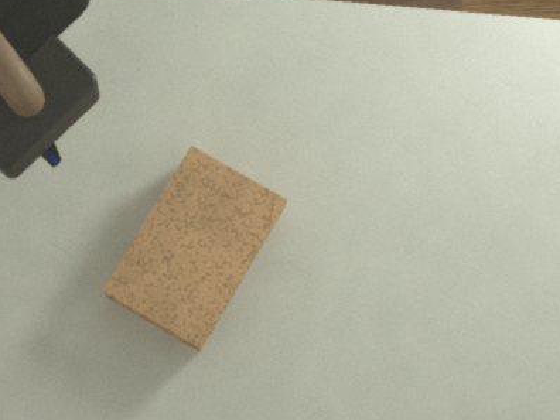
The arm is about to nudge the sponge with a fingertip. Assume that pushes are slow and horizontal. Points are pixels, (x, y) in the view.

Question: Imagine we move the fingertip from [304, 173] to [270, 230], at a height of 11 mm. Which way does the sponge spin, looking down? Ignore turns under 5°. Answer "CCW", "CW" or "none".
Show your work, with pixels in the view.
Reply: In the view, it goes mostly down.
The center of mass is at [195, 249].
The push's line passes right of the center of mass.
Pushing down, right of the center of mass, turns it clockwise.
Answer: CW
